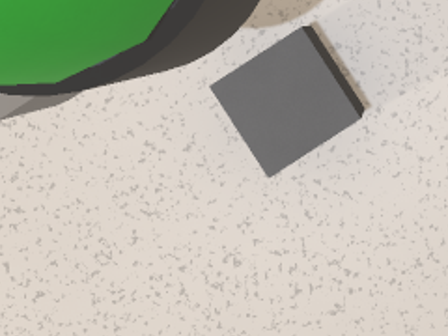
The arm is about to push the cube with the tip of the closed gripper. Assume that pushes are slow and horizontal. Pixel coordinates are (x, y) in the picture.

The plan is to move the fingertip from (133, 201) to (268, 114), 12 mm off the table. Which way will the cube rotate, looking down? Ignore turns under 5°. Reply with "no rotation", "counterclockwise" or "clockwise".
no rotation
